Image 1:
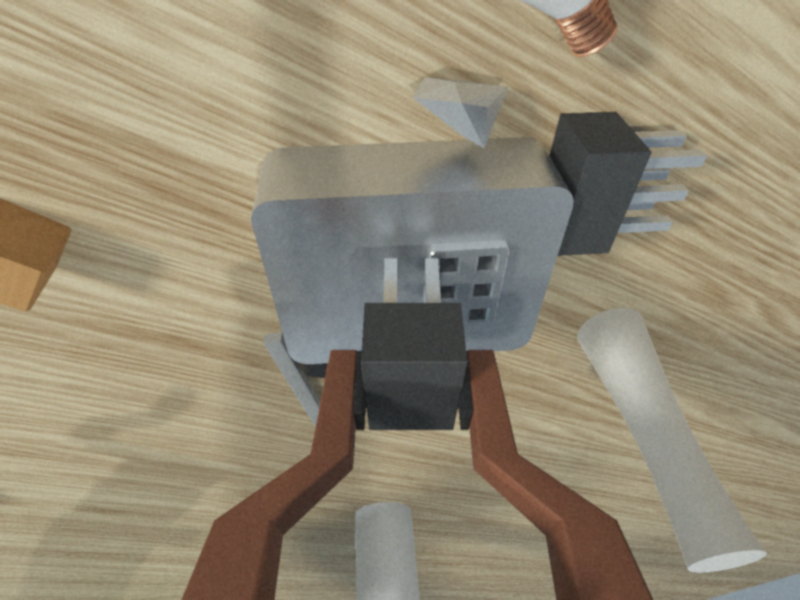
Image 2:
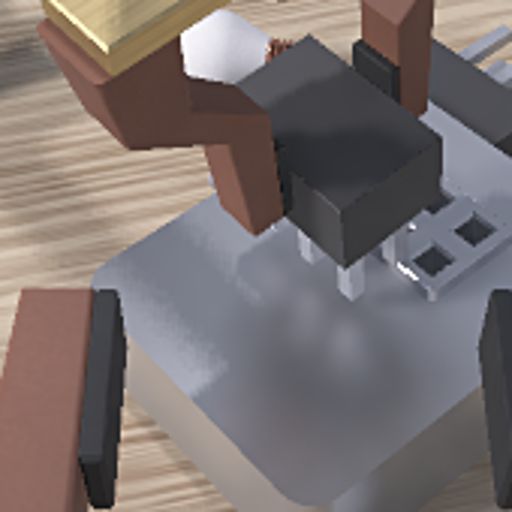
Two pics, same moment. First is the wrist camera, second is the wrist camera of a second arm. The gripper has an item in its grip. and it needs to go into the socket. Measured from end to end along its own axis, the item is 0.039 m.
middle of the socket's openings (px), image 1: (464, 292)
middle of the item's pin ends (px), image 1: (410, 289)
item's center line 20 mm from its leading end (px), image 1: (411, 341)
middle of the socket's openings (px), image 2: (413, 212)
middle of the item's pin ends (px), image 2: (334, 238)
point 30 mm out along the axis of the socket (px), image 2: (414, 110)
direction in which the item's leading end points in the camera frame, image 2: [0.09, 0.63, 0.77]
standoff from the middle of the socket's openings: 1.6 mm
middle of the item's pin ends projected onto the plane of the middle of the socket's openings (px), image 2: (335, 243)
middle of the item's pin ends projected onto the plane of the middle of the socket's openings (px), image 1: (409, 285)

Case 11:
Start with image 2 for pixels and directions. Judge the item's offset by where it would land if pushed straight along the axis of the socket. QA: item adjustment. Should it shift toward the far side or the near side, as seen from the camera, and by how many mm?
Far side, 8.6 mm

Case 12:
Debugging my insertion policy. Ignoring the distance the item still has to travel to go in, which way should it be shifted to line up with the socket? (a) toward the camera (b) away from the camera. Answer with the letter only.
b

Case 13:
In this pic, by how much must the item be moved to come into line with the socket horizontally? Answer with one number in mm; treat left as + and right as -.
-16.5 mm

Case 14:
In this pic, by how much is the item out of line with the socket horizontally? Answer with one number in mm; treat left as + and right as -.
+16.5 mm

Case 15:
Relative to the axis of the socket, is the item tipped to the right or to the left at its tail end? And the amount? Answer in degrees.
left, 1°

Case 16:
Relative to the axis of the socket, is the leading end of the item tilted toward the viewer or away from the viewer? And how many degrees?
away, 6°

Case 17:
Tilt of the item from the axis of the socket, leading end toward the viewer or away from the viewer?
away
